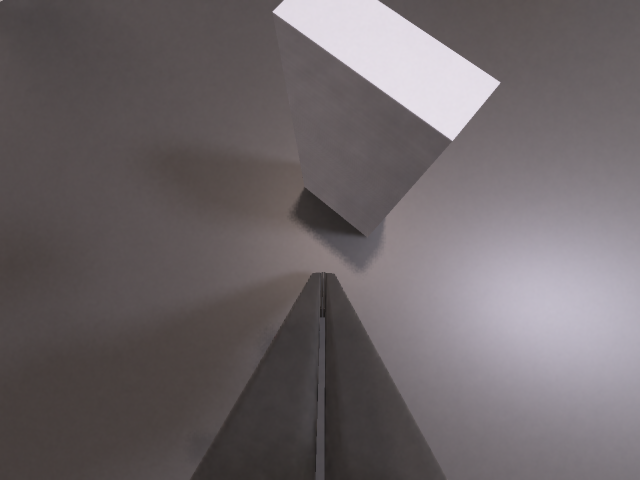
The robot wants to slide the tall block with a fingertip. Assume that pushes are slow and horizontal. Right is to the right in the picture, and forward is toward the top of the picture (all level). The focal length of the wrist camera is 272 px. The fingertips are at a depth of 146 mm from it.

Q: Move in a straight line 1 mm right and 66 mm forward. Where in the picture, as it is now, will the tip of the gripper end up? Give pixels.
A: (325, 160)

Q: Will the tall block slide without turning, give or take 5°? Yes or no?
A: No

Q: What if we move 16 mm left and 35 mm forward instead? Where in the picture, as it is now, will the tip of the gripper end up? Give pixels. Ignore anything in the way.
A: (294, 212)

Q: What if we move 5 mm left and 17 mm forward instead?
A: (314, 245)

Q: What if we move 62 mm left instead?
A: (207, 276)
